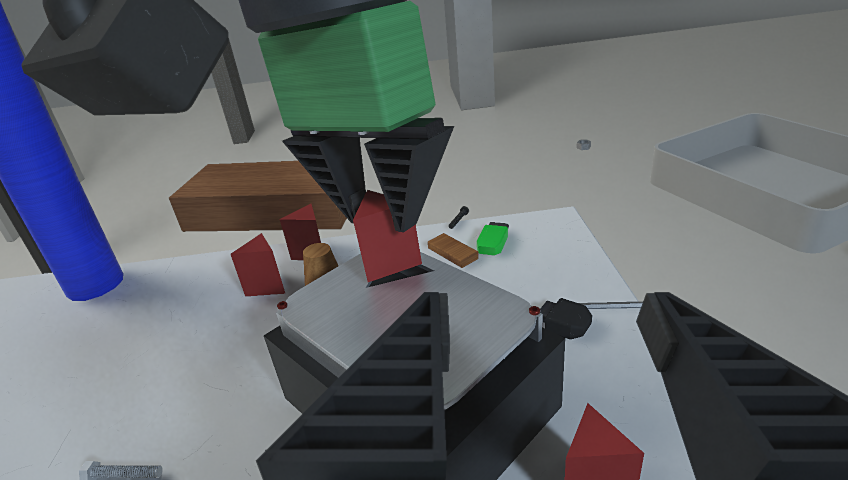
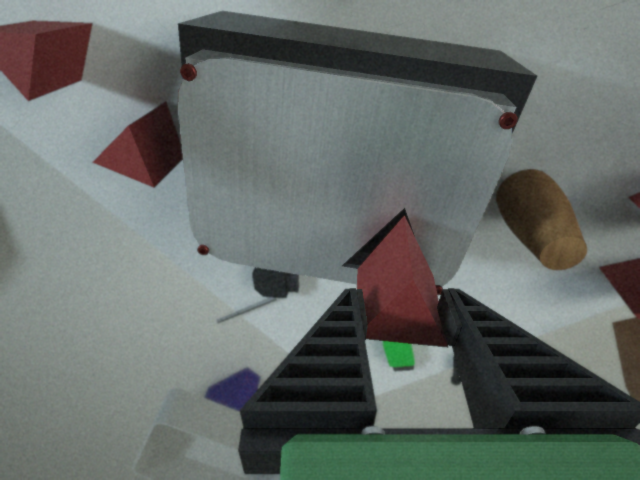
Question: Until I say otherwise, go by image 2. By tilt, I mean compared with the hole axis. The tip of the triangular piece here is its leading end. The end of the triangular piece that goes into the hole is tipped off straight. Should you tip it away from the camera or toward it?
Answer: toward
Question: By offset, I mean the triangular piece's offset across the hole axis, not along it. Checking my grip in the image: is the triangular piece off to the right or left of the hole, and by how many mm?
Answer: Right, 2.6 mm
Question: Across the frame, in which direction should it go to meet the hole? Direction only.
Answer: left
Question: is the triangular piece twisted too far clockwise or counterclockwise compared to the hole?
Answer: counterclockwise
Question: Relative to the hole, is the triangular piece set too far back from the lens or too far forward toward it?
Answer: Too far forward toward the lens, 1.3 mm.
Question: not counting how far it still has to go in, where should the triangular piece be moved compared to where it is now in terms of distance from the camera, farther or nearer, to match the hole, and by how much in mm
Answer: farther, 1.3 mm
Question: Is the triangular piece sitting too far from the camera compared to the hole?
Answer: No
